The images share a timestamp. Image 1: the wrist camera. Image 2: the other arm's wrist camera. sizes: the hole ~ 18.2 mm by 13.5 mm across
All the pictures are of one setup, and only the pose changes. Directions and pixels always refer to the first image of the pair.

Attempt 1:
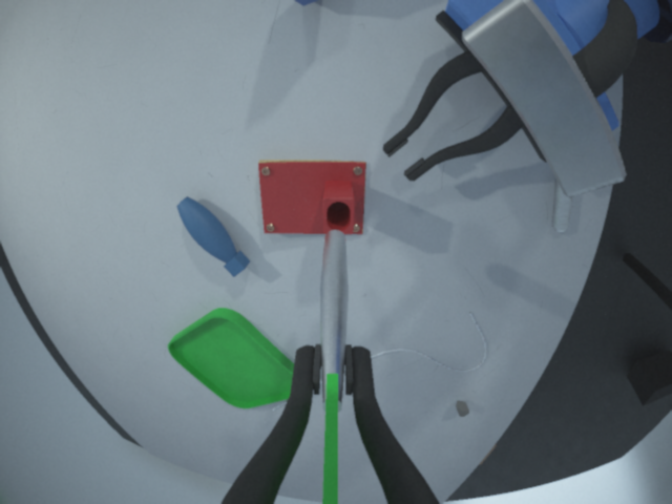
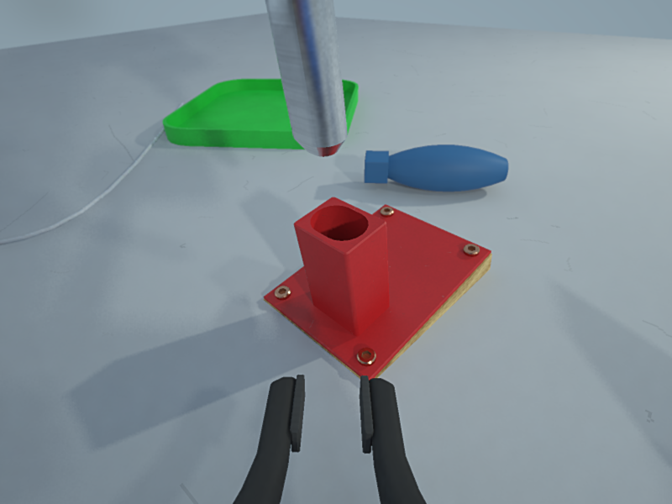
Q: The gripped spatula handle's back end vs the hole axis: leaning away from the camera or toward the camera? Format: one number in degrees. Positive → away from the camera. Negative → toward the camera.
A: 0.0
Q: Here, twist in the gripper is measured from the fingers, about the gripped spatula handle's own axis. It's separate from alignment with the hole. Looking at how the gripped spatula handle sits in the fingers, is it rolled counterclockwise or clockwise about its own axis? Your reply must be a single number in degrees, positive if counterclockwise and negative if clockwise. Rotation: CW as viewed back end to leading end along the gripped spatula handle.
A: +0.4
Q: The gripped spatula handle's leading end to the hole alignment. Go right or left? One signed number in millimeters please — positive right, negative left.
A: +1.9
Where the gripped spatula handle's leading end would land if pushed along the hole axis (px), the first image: (335, 224)

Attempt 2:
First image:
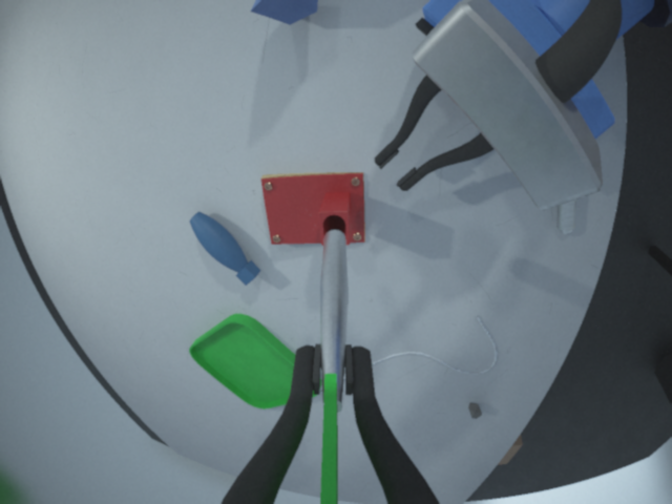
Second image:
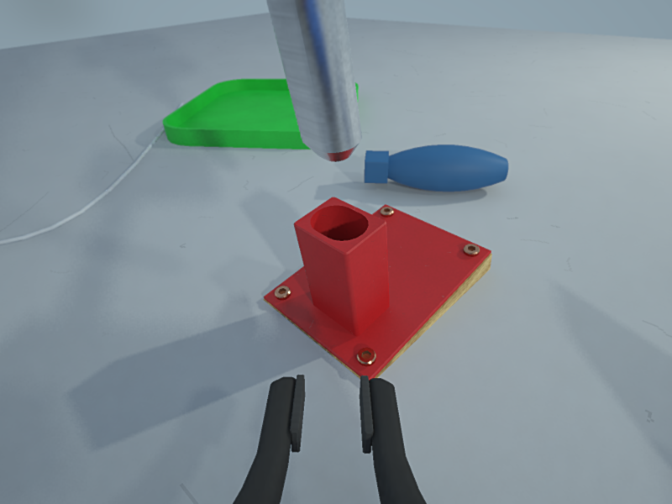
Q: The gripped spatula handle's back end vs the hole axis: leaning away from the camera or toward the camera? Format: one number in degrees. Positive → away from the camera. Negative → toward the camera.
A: -0.9
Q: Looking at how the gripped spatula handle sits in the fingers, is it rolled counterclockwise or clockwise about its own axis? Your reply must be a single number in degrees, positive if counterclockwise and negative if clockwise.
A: +1.8
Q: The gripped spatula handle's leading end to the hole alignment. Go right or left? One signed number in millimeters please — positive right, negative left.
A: -1.4
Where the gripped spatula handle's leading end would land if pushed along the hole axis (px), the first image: (338, 221)
